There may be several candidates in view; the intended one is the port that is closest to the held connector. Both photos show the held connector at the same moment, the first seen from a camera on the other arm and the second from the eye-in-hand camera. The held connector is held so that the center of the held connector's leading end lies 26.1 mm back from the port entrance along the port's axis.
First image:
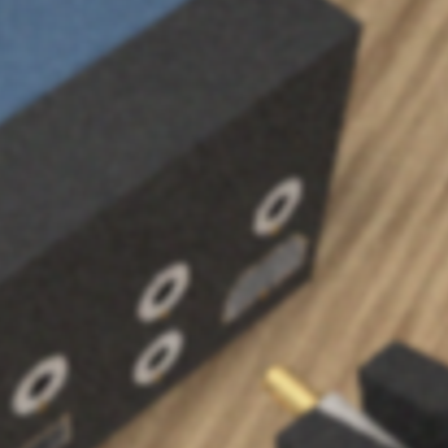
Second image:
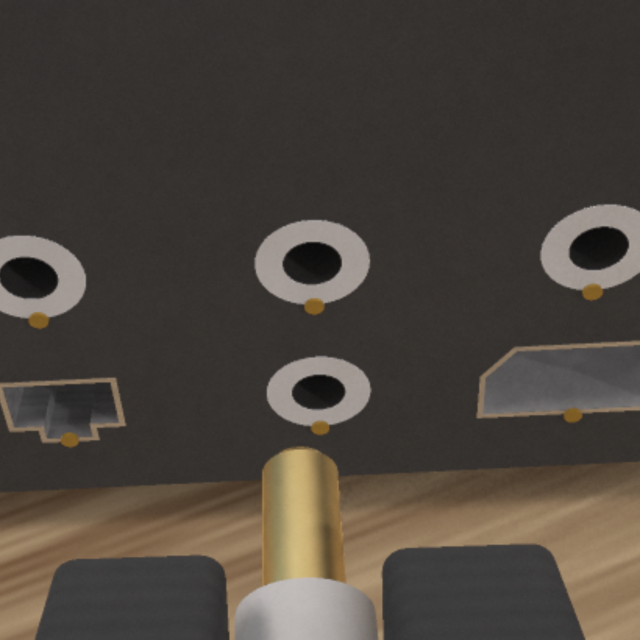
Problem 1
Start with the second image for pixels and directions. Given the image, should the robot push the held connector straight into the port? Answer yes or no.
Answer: No. Move the held connector 2.0 mm right and 5.7 mm to the far side. Then push it straight in.
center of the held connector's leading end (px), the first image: (269, 372)
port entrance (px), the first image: (163, 292)
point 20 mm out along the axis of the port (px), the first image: (247, 363)
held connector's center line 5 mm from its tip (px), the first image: (291, 391)
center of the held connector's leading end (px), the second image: (299, 462)
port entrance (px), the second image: (312, 263)
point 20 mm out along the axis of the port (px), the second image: (323, 439)
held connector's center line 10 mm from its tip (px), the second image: (304, 601)
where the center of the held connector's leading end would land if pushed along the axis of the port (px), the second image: (289, 221)
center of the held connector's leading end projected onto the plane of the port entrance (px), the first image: (157, 278)
